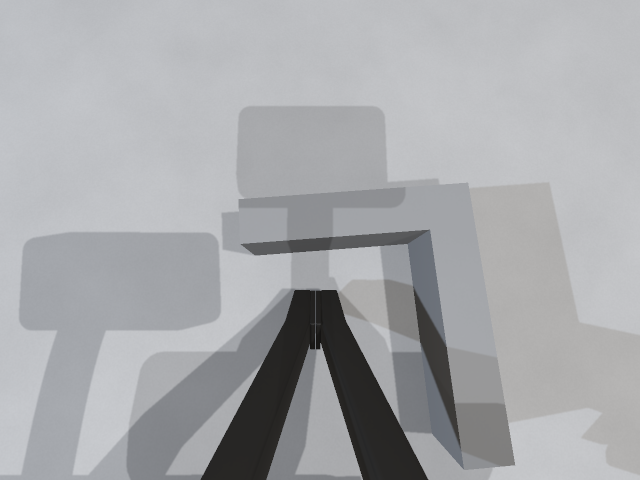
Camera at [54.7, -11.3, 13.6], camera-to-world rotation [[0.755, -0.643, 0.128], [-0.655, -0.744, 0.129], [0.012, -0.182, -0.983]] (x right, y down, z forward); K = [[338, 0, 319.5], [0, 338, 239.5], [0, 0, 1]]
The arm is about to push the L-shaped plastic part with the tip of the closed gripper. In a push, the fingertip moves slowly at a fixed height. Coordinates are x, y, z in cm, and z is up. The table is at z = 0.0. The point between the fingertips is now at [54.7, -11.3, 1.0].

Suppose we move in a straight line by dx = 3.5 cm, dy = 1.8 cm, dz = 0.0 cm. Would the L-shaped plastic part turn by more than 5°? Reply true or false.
true
